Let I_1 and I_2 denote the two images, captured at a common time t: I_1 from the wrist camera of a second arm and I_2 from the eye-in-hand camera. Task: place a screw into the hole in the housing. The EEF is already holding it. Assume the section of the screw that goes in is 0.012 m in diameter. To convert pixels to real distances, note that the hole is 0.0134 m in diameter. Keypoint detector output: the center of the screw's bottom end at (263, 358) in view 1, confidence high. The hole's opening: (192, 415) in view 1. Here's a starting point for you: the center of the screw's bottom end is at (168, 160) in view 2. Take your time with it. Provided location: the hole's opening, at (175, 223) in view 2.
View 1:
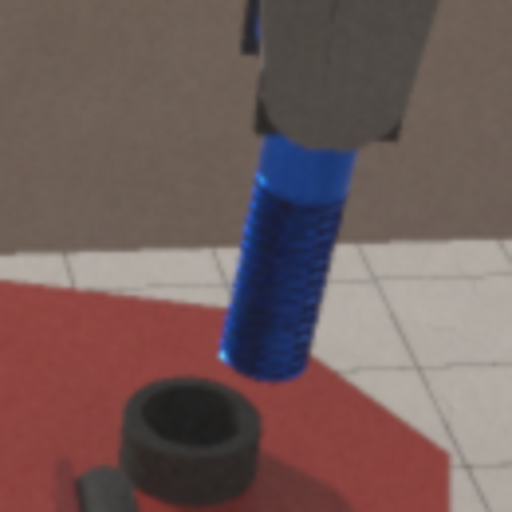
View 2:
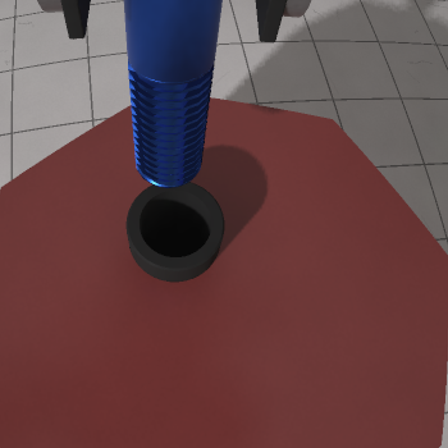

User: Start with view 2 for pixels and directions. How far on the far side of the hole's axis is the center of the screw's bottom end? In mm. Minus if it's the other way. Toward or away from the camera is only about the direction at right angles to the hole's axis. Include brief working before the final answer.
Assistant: View 2: lower end at (168, 160), hole at (175, 223)
View 1: lower end at (263, 358), hole at (192, 415)
Let g be the gap along the axis, d the offset away from view 2's camera, and s the offset to the right in view 2
s ≈ -1.6 mm
In view 2 it looks 11.0 mm out along the axis: 0.37 g + 0.93 d + 0.02 s = 11.0
In view 1 it looks 8.4 mm out along the axis: 0.81 g + 0.06 d - 0.58 s = 8.4
Solving: g = 8.6 mm, d = 8.4 mm
Answer: 8.4
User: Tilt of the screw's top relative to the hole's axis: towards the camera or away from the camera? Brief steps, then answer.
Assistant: If it were straight, the screw would be seen about 28° from end-on
It's seen about 33° from end-on
Its top leans 33 - 28 = 5° away from the camera, so its lower end points towards the camera
Answer: away
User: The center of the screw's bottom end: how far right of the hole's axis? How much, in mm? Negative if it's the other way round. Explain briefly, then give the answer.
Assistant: Lower end at (168, 160), hole at (175, 223)
Gap along the axis ≈ 8.6 mm
Pushed straight in, it lands at (168, 182)
Its miss has a component of 8.3 px left
Scale that way ≈ 5.33 px/mm
Offset = 8.3 / 5.33 = 1.6 mm
Answer: -1.6
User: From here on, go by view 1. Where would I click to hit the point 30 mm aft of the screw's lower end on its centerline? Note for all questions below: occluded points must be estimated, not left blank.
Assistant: (307, 159)
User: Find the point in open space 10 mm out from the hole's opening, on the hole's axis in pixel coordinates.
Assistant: (200, 352)
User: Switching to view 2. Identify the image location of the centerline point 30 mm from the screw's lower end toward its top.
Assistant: (171, 37)
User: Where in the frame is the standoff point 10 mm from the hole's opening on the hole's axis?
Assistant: (176, 201)
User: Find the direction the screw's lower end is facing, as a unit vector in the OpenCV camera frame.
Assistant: [-0.05, 0.31, 0.95]
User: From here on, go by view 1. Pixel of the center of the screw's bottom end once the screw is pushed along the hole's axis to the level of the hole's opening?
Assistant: (256, 411)
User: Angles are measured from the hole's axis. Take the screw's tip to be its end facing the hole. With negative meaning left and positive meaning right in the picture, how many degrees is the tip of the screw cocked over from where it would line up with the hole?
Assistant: -4°
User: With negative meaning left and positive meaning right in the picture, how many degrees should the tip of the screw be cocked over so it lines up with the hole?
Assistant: 4°
